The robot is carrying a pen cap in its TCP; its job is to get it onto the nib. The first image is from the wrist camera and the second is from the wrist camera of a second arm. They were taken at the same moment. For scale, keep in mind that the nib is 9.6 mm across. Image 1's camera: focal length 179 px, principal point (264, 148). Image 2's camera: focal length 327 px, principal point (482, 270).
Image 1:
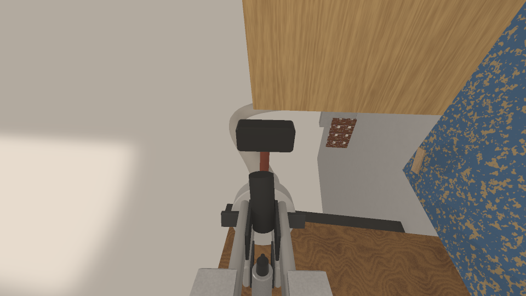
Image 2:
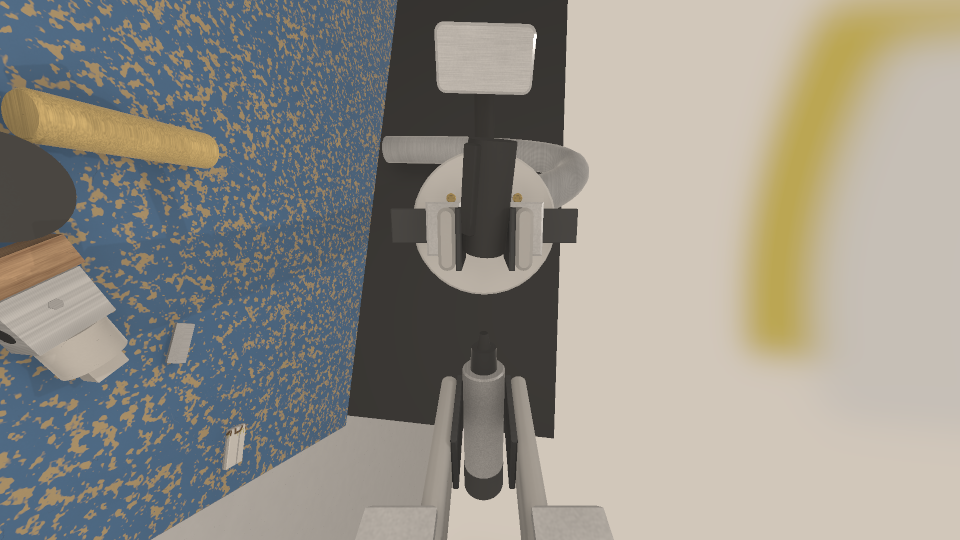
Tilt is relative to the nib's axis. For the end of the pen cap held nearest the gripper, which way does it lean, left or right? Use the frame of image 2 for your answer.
right

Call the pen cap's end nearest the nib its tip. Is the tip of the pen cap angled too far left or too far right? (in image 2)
Too far left

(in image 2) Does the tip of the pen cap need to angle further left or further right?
Further right

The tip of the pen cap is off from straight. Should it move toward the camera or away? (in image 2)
toward

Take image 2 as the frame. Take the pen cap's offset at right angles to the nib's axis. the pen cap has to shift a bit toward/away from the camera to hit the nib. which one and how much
toward, 4.4 mm
